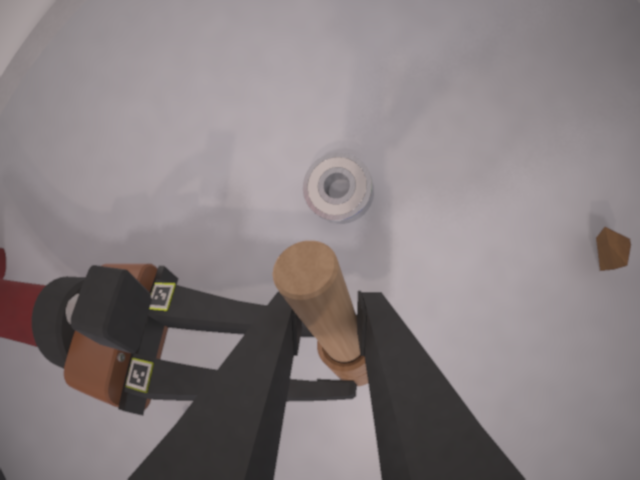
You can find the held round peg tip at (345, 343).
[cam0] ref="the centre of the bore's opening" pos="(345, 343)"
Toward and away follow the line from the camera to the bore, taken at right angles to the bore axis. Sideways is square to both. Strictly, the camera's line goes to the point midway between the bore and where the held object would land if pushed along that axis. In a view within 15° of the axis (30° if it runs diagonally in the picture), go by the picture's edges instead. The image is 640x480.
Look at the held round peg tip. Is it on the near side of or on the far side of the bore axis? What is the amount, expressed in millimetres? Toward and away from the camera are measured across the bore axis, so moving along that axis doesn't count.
0.1 mm to the far side

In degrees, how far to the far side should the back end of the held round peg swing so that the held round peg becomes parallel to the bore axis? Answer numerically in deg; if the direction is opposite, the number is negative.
0

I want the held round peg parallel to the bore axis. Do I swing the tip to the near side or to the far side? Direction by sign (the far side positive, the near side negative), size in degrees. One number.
0
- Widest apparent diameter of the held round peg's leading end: 35 px
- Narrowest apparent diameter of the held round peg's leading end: 33 px
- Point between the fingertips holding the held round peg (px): (329, 309)
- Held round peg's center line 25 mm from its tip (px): (333, 321)
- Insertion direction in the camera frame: [0.22, 0.56, 0.80]
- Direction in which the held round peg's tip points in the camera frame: [0.22, 0.56, 0.80]
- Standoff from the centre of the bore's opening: 0.2 mm
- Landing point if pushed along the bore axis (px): (345, 343)
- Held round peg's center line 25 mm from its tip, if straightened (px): (333, 321)
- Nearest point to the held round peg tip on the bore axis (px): (345, 343)
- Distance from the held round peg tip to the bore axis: 0.1 mm
